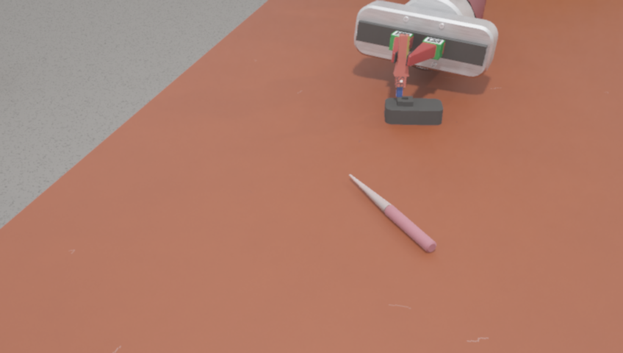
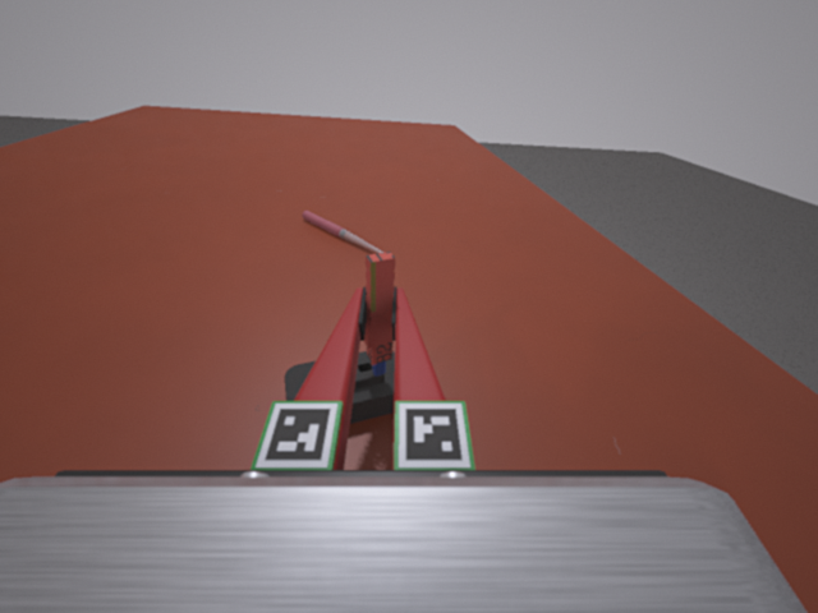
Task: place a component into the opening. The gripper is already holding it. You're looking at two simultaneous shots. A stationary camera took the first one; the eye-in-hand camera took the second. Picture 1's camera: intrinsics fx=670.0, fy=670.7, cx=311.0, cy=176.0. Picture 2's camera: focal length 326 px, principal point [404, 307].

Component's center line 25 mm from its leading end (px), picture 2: [379, 328]
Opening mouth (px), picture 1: [405, 98]
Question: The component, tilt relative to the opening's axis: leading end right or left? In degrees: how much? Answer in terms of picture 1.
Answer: 1 degree left
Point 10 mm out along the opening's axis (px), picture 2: [365, 350]
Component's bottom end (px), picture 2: [379, 371]
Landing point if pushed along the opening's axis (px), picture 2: [379, 372]
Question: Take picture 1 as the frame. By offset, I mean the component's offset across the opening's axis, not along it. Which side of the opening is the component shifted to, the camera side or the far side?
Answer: The far side, 4 mm.
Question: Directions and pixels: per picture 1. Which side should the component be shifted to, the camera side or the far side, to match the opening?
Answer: The camera side, 4 mm.
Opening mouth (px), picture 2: [365, 367]
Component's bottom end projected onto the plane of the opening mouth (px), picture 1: [399, 96]
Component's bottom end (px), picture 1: [399, 96]
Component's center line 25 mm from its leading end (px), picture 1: [401, 69]
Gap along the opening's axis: 0 mm
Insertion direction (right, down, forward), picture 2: [-0.08, 0.78, 0.62]
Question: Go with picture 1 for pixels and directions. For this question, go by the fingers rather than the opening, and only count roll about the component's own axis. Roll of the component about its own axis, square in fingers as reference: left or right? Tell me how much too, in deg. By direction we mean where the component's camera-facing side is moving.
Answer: Unclear from this view: somewhere between 10 degrees right and 42 degrees right. A closer look or another angle would help.
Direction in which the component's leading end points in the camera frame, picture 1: [-0.02, 0.87, 0.49]
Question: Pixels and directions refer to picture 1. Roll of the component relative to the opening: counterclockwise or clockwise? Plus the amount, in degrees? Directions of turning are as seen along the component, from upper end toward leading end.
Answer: Can't tell exactly from this view: probably between 18 degrees clockwise and 14 degrees counterclockwise. I'd look again from closer, or from another side.
